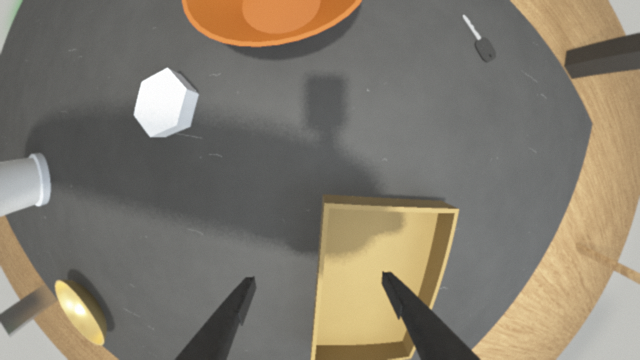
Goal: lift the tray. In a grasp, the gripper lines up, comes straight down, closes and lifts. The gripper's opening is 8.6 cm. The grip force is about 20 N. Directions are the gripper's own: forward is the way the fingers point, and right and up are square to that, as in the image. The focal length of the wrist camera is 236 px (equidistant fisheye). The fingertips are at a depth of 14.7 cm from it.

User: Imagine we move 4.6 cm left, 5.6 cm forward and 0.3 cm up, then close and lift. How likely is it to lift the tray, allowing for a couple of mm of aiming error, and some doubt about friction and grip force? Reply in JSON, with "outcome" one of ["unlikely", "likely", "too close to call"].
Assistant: {"outcome": "unlikely"}

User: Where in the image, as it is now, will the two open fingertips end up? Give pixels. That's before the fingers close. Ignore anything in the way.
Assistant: (221, 244) and (314, 244)
